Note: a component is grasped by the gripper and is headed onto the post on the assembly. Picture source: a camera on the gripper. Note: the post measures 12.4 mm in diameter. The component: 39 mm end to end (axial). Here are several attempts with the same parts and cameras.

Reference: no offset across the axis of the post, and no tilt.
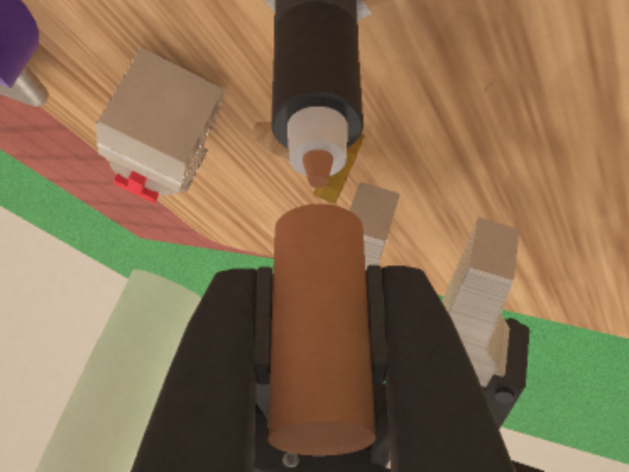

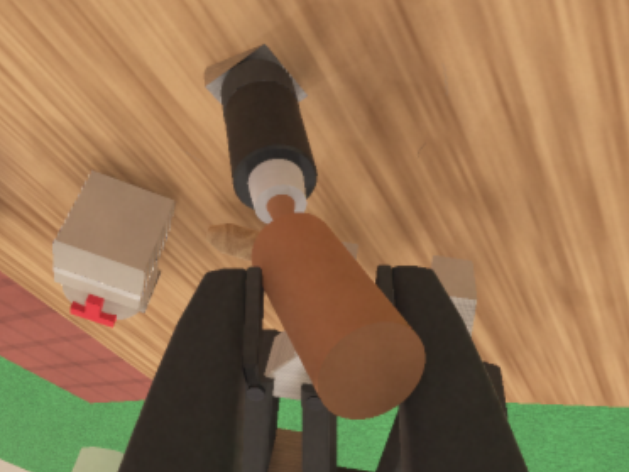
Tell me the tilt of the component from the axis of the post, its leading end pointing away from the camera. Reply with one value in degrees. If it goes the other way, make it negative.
14
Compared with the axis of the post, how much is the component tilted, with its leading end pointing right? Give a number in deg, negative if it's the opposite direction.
-11
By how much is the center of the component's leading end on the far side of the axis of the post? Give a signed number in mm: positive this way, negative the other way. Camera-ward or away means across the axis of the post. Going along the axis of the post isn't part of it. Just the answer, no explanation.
-4.6
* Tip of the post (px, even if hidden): [284, 222]
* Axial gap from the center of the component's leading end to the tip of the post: 13.9 mm

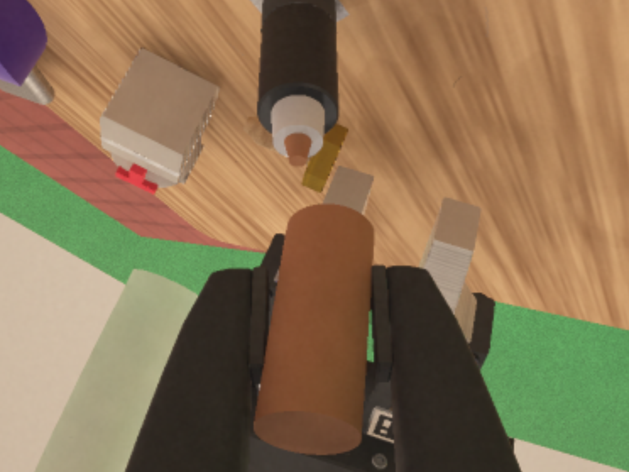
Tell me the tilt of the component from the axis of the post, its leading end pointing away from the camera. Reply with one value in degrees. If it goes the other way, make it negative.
3
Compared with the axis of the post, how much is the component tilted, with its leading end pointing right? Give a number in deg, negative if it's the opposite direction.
7
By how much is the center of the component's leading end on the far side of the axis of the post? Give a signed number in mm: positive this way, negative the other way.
-10.5
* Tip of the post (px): [297, 161]
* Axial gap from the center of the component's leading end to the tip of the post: 26.1 mm

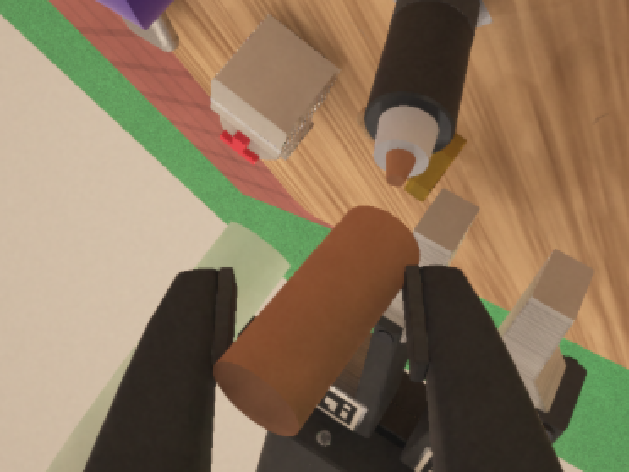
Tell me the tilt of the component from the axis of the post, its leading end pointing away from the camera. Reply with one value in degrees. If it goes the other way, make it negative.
7
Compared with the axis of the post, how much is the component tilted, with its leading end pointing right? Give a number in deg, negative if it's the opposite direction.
20
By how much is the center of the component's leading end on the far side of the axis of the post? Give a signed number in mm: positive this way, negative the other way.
0.0
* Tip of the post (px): [395, 180]
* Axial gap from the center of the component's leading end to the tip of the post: 13.9 mm

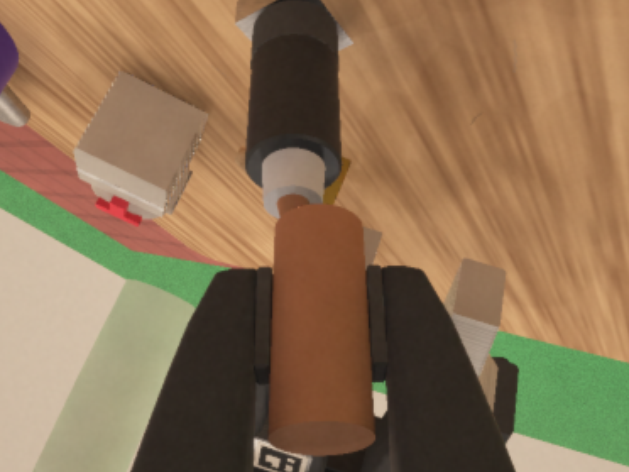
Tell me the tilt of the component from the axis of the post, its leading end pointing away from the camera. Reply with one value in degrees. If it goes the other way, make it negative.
0
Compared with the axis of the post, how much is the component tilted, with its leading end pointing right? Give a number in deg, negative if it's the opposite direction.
0
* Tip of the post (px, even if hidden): [292, 228]
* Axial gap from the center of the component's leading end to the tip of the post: 0.1 mm

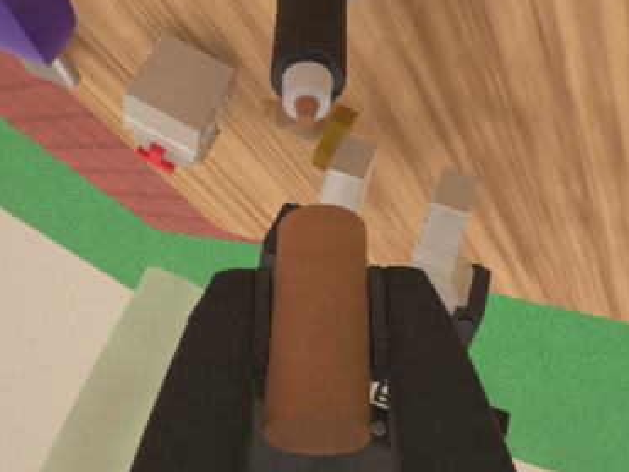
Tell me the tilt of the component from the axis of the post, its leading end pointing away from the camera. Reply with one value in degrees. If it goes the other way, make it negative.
1
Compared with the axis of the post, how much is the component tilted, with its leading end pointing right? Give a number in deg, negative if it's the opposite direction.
0
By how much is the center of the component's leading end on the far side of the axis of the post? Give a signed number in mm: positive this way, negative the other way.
-13.0
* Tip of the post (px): [305, 121]
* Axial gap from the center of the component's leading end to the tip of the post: 41.5 mm

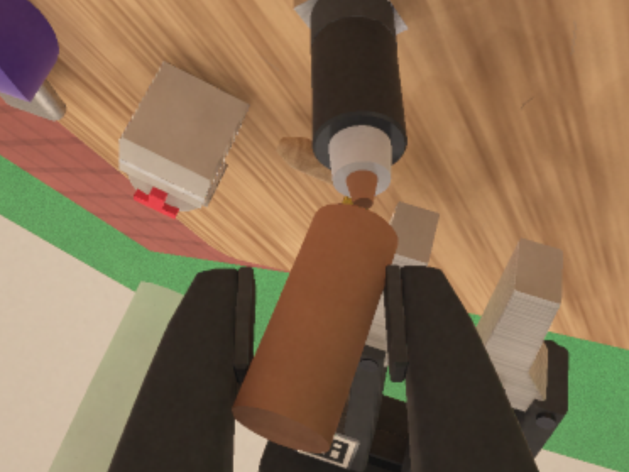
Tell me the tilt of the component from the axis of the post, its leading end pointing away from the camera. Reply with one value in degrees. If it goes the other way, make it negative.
-1
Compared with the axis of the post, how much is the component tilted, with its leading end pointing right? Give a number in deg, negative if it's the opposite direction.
20
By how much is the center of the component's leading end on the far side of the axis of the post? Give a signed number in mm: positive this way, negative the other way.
0.6
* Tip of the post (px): [363, 203]
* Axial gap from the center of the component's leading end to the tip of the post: 5.5 mm

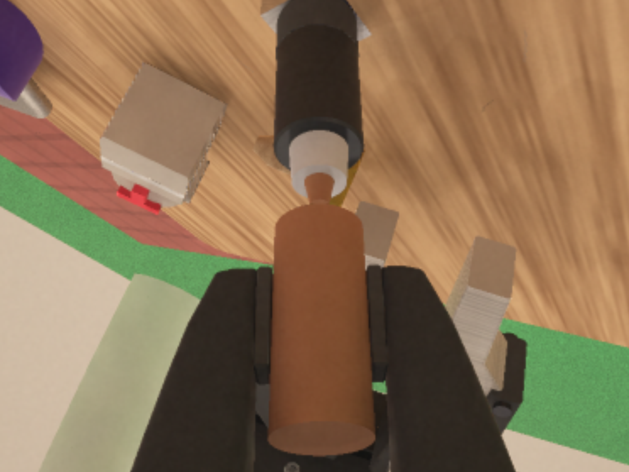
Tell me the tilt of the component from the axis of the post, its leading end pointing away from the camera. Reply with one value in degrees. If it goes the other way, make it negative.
0
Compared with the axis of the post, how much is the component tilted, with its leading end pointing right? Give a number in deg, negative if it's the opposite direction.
0
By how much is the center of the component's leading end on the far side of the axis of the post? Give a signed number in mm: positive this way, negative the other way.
-5.0
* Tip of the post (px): [319, 204]
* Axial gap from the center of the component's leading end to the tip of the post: 9.3 mm
